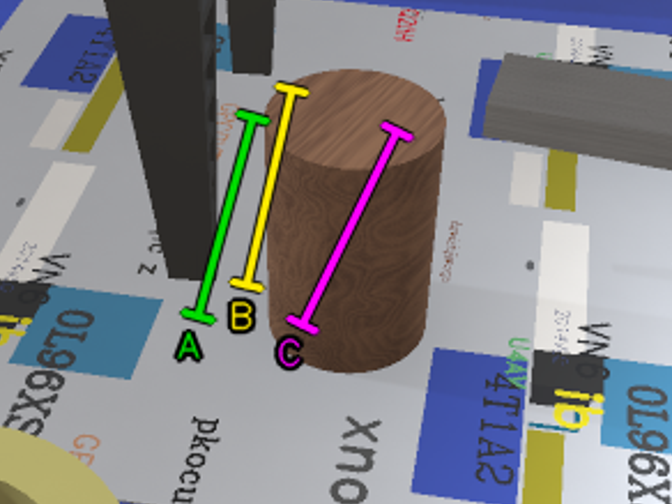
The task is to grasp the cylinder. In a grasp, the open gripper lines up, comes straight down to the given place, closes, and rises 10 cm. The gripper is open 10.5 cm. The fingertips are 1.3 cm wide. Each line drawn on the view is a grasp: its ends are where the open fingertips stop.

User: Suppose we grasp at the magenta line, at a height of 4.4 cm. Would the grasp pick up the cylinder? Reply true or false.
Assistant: true
